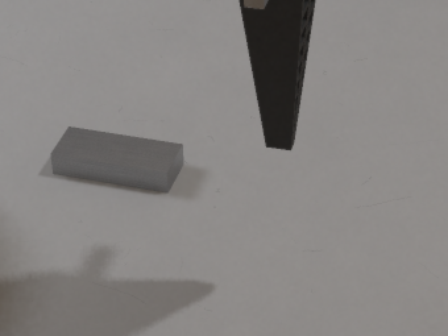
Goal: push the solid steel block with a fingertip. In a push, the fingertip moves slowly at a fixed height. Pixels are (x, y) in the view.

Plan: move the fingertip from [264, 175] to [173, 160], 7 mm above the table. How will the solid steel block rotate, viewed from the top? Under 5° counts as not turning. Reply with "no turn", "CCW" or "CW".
no turn
